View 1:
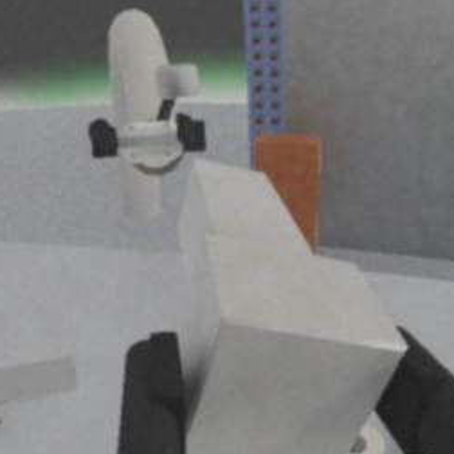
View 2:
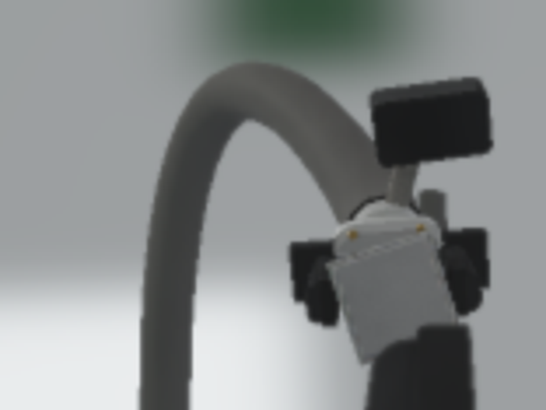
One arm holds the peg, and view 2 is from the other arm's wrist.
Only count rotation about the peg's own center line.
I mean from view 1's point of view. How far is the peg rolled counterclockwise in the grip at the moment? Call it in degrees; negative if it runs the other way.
-14
